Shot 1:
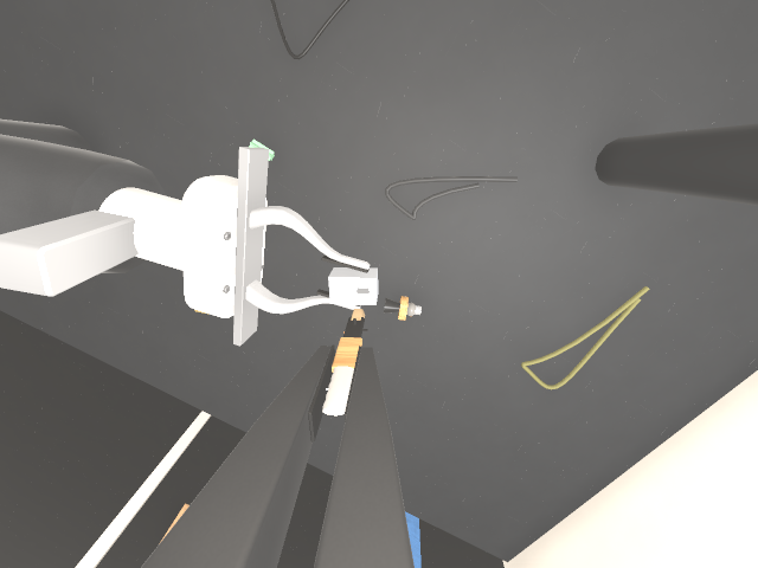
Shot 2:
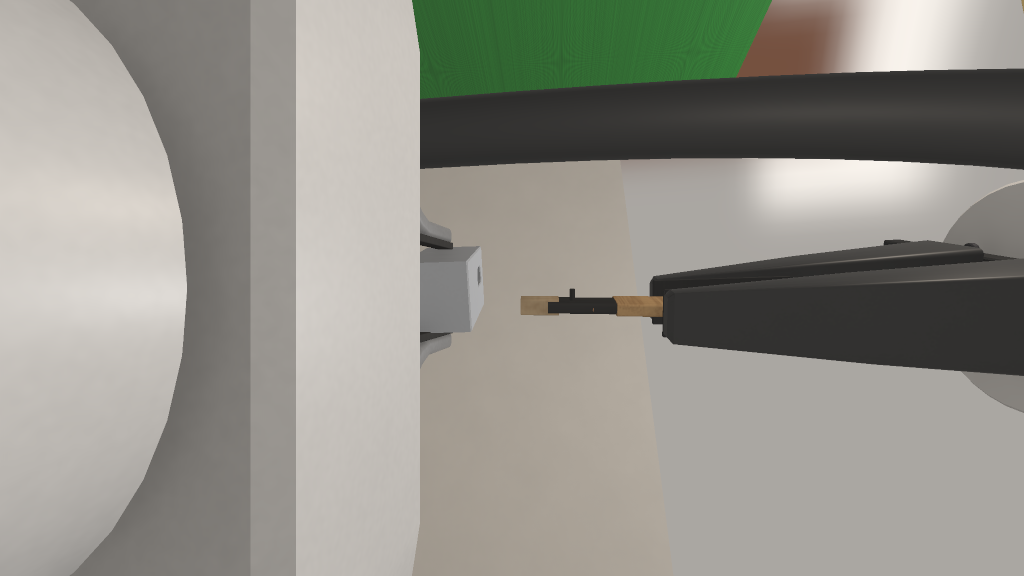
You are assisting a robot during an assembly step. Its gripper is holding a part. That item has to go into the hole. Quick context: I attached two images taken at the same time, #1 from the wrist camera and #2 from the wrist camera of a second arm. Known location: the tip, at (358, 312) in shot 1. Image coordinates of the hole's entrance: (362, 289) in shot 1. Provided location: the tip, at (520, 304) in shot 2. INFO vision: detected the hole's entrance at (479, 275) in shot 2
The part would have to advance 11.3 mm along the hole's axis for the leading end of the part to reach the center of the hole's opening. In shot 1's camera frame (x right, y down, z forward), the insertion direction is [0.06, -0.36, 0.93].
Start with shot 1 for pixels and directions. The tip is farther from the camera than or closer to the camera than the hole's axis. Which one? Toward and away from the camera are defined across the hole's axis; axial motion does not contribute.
Farther
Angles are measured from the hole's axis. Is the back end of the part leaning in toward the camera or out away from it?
away
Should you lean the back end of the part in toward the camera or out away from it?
toward
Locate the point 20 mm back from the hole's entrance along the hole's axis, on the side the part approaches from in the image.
(358, 306)
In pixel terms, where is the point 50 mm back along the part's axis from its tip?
(342, 376)
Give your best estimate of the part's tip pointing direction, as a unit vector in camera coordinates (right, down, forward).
[0.06, -0.40, 0.91]
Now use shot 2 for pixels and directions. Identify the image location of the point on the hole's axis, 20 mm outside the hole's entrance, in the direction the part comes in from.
(551, 273)
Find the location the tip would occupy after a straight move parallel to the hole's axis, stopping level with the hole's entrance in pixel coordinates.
(480, 305)
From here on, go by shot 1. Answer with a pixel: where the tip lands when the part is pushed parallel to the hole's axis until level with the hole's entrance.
(361, 302)
